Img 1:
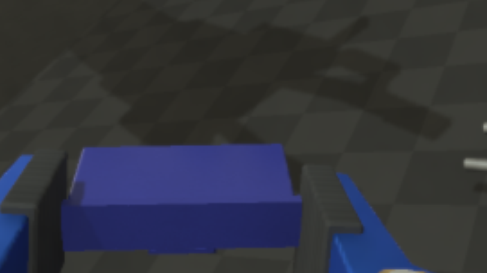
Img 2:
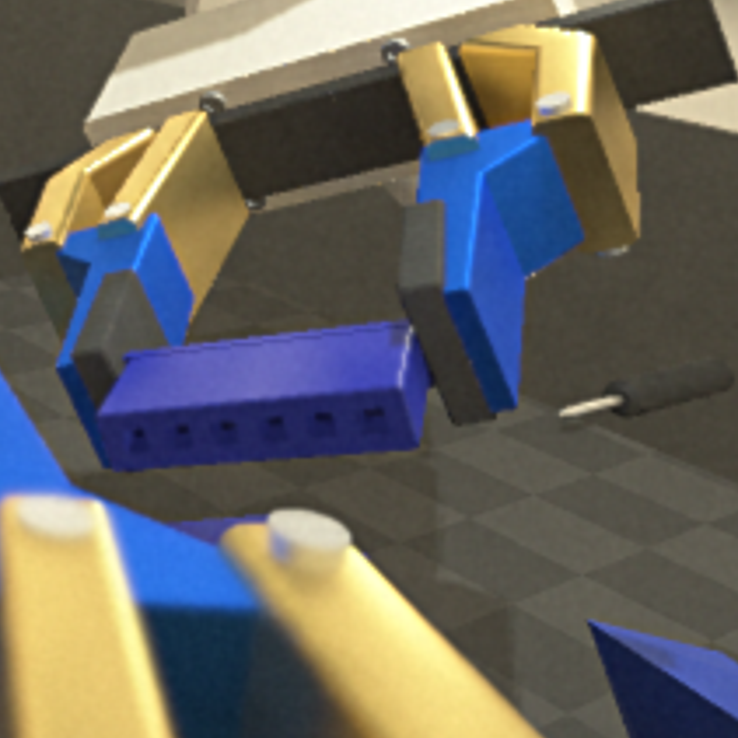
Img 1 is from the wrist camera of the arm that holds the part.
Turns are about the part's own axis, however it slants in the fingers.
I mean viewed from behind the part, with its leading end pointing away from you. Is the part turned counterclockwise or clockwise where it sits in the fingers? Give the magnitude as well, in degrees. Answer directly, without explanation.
Counterclockwise, 4°
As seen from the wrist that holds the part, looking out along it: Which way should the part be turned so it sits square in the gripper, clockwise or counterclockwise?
Clockwise
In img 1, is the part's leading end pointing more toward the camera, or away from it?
Away
